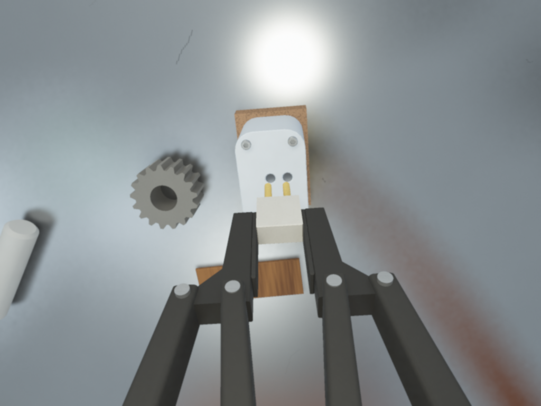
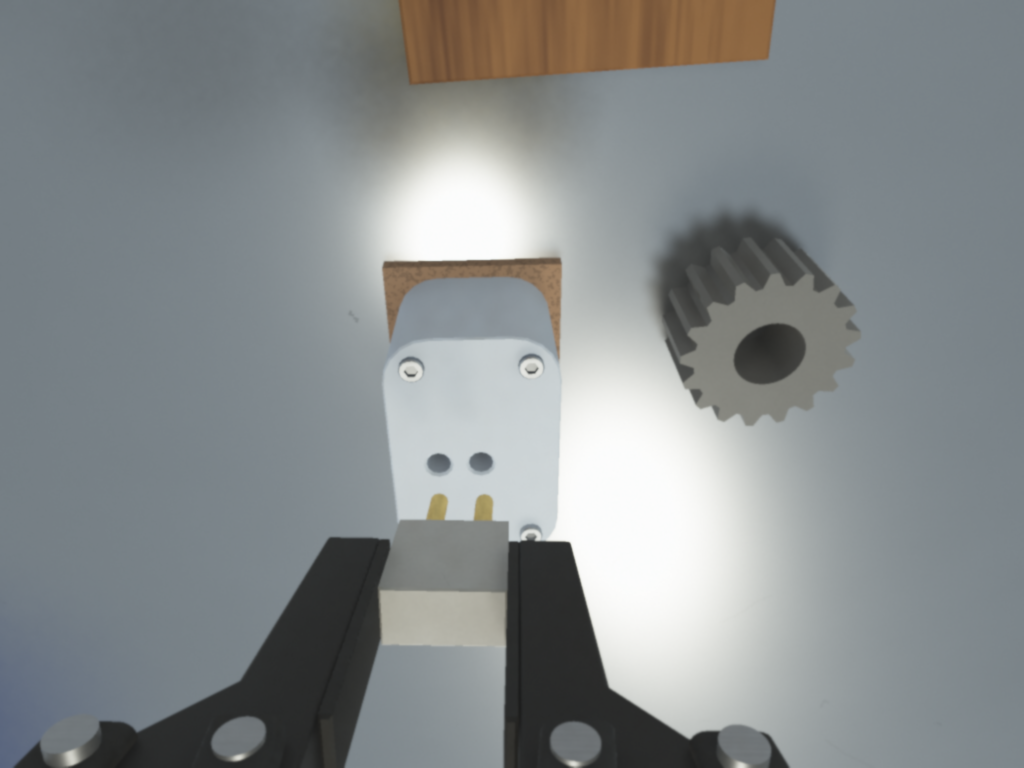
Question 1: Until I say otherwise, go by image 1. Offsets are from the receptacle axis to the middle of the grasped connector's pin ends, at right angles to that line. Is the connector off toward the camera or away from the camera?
toward the camera

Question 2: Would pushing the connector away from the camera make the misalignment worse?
No

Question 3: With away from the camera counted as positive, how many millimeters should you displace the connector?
0.7 mm

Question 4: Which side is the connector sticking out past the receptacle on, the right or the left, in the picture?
left

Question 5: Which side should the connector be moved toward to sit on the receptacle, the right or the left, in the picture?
right

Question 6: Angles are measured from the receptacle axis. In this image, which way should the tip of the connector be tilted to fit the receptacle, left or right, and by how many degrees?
Right, 4 degrees

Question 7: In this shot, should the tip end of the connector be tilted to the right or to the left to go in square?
It should be tilted to the right.

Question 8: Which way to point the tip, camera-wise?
Away from the camera.
